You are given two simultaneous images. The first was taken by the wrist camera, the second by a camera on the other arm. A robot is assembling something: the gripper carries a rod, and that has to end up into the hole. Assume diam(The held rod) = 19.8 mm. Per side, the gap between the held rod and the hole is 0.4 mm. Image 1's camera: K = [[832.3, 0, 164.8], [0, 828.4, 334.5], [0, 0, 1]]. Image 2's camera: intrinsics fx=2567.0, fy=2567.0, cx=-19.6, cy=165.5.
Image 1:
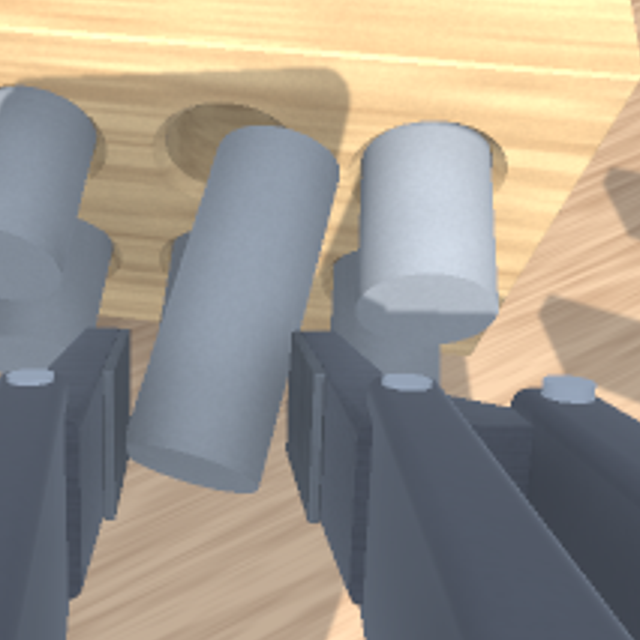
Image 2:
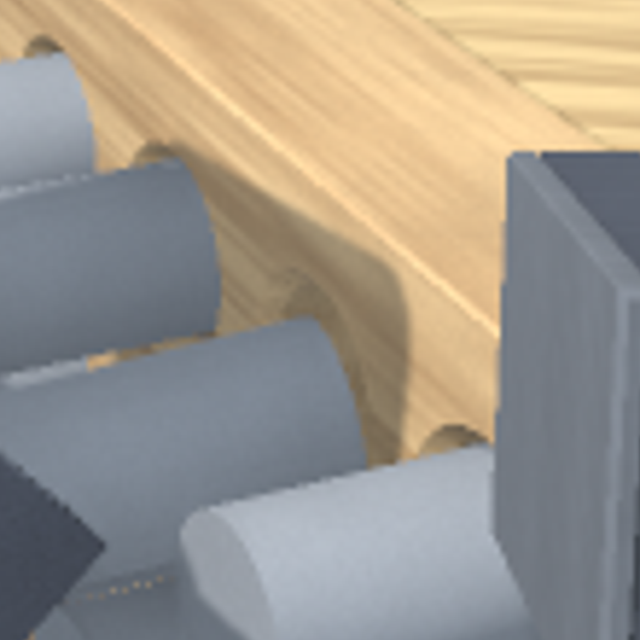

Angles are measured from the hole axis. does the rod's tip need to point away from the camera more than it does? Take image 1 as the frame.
yes
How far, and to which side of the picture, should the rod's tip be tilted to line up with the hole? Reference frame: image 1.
8° to the left
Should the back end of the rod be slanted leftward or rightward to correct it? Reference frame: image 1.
It should be slanted rightward.
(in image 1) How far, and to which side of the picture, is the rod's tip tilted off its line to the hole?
8° to the right
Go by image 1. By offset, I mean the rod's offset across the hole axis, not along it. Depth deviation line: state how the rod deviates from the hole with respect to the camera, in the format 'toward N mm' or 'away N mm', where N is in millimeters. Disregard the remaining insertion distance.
toward 2.6 mm
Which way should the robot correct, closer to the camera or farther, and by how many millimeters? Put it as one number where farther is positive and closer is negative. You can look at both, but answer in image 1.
+2.6 mm
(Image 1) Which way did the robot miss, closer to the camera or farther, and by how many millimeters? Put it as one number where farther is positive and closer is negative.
-2.6 mm
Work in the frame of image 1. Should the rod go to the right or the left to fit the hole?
It should go to the left.
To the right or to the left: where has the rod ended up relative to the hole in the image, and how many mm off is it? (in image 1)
To the right, 8.6 mm
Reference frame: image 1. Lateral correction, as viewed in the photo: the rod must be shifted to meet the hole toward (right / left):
Left
